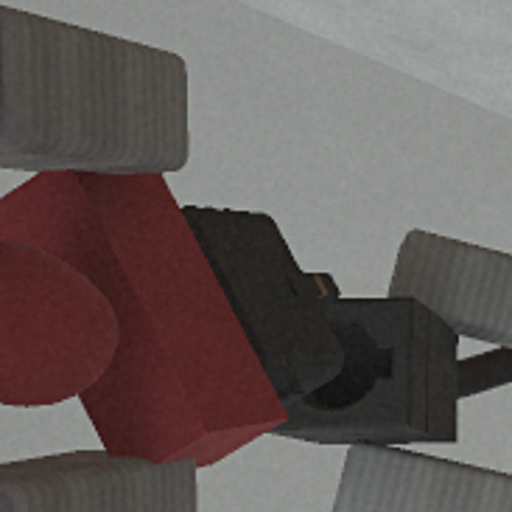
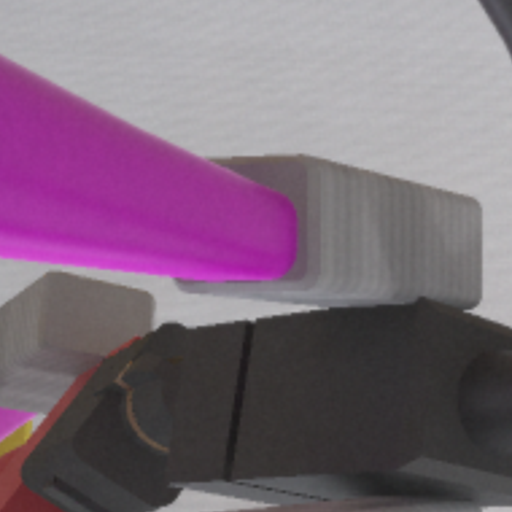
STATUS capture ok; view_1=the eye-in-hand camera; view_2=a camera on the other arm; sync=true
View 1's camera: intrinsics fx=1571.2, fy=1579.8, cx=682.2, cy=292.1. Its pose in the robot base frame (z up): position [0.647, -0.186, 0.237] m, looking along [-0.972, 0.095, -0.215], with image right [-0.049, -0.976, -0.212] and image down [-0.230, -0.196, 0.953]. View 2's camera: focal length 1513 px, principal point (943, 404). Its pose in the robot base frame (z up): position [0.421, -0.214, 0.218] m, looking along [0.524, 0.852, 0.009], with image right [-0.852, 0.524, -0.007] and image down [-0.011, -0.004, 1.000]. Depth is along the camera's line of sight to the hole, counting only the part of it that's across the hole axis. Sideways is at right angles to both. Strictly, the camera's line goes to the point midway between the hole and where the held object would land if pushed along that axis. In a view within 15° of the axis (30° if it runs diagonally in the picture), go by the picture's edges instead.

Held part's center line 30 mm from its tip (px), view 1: (69, 319)
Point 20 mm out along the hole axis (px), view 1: (264, 333)

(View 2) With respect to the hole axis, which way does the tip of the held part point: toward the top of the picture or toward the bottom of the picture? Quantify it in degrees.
Up, 11°
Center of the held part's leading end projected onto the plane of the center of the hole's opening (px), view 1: (322, 326)
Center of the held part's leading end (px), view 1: (295, 312)

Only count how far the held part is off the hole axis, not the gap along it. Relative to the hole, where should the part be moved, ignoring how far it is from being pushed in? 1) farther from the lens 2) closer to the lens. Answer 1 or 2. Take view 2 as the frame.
2
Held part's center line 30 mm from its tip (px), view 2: (40, 480)

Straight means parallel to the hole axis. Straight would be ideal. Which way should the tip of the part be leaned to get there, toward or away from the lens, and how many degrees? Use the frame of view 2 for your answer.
Away from the lens, 8°

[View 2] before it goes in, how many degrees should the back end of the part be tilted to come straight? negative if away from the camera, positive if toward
+8°
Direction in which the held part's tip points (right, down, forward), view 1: [0.21, 0.00, 0.98]
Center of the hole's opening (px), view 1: (333, 362)

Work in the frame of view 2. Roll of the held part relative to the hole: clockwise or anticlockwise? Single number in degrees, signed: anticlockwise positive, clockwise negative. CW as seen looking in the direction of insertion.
28
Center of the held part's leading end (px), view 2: (200, 395)
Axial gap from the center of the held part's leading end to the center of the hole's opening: 8 mm
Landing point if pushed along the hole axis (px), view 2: (273, 387)

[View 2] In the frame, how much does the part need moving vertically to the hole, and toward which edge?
3 mm, toward the bottom edge
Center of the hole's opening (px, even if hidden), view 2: (256, 425)

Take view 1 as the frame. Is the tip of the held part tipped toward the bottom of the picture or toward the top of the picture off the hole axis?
Up

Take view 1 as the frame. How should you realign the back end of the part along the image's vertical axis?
Tilt it up

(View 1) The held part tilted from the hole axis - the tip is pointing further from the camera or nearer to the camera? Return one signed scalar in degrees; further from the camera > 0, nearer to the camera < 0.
-6

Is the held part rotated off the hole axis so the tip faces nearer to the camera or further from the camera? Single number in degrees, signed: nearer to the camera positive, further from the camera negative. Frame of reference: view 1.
6
